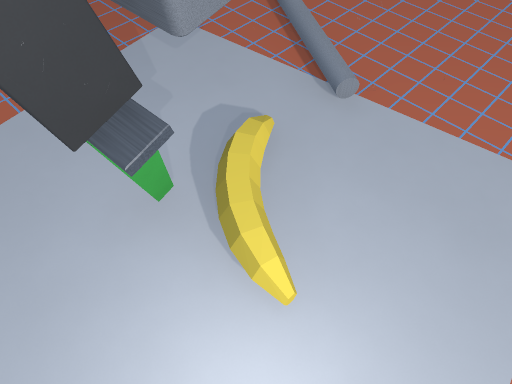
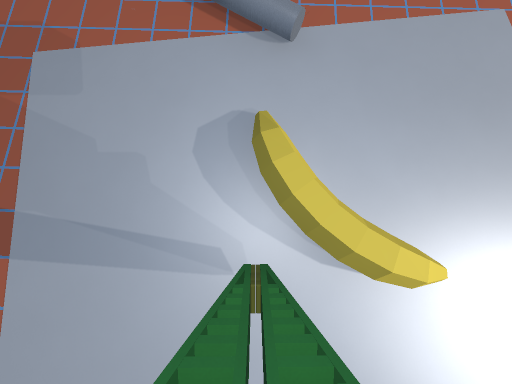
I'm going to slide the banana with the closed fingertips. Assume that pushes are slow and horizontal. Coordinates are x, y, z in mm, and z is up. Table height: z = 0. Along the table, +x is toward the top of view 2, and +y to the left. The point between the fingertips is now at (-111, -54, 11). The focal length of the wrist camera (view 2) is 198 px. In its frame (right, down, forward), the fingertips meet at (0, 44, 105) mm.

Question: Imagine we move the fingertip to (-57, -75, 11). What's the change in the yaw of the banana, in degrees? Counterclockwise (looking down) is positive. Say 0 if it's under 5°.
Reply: -22
